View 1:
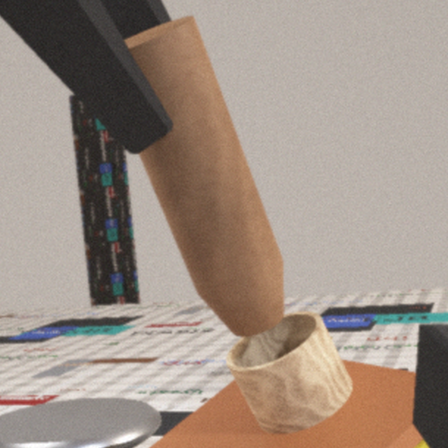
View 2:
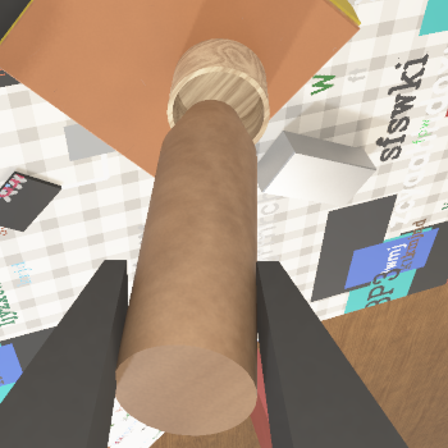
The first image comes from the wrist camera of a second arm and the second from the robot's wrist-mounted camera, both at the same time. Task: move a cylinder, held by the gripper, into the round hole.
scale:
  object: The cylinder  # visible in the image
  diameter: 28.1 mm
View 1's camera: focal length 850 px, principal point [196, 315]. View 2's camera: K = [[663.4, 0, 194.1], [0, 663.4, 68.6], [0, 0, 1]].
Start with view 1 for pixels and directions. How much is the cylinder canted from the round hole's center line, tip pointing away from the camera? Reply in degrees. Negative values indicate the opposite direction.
4
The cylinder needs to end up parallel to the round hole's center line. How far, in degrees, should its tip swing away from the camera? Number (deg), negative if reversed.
-4
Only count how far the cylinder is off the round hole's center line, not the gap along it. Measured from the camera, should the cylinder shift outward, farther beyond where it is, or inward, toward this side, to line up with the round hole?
Outward
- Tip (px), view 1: [257, 321]
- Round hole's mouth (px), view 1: [273, 340]
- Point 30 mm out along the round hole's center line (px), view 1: [231, 259]
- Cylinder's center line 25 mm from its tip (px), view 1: [230, 251]
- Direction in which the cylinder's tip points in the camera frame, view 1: [0.36, 0.84, 0.40]
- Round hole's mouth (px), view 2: [218, 113]
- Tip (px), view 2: [211, 123]
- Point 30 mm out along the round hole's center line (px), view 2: [216, 162]
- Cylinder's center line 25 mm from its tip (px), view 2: [206, 174]
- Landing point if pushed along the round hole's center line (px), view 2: [212, 110]
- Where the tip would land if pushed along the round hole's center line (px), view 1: [269, 343]
